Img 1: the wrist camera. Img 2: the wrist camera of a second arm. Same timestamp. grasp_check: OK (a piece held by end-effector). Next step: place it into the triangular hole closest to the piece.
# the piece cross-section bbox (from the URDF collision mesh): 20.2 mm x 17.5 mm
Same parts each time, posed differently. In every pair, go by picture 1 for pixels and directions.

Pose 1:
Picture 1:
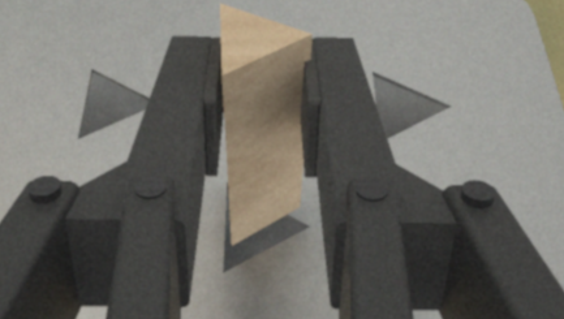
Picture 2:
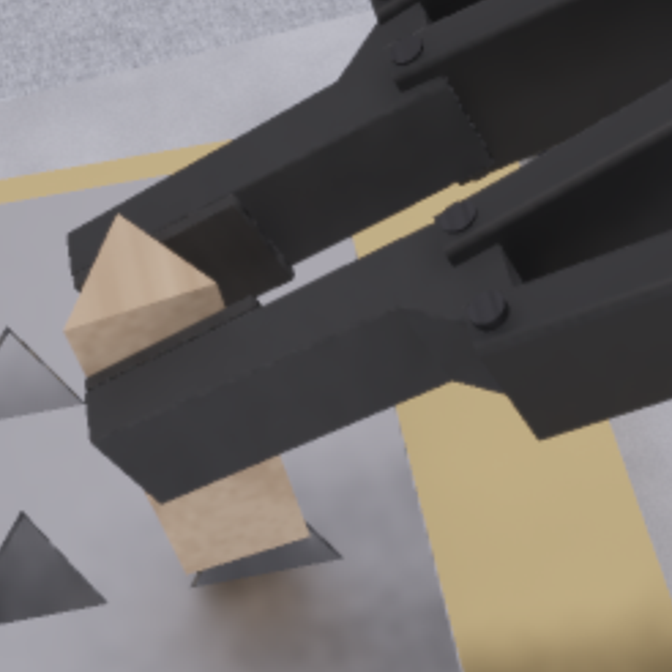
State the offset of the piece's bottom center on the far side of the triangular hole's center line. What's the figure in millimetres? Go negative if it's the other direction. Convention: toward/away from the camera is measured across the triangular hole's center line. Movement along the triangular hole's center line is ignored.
2.8
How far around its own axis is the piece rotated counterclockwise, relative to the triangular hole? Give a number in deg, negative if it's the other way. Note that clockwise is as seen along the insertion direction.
3.8
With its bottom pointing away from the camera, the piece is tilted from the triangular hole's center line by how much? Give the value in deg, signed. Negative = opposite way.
-6.2
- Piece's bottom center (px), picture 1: (253, 209)
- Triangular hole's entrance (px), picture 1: (253, 225)

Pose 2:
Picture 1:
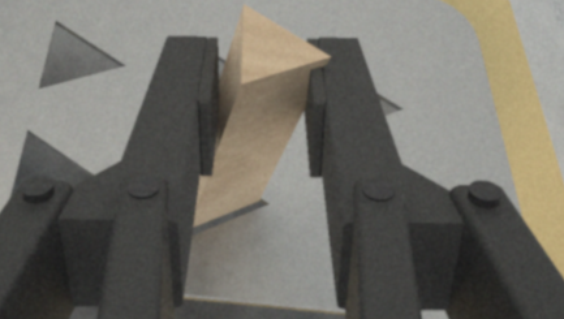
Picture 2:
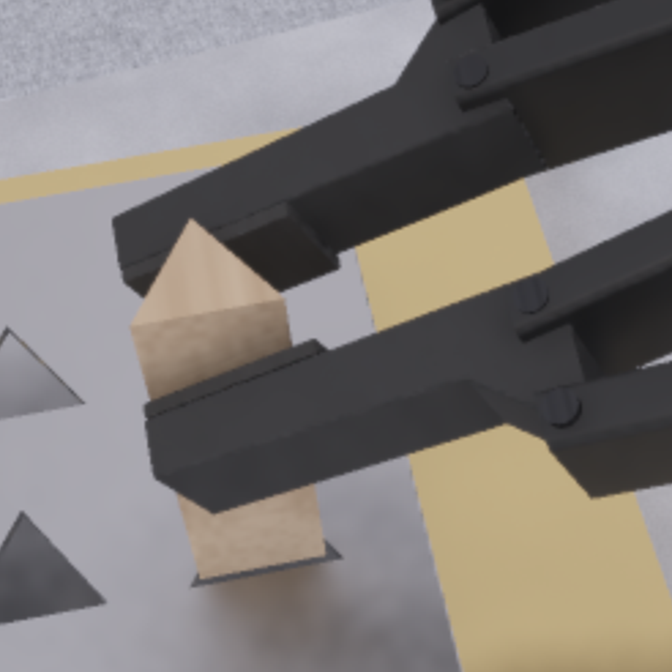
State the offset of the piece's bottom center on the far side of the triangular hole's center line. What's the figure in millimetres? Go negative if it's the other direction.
0.4
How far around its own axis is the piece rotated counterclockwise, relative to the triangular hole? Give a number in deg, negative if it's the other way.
0.0
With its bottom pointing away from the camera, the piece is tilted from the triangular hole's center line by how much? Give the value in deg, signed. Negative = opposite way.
-0.1
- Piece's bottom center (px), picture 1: (214, 195)
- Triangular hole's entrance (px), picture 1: (214, 197)
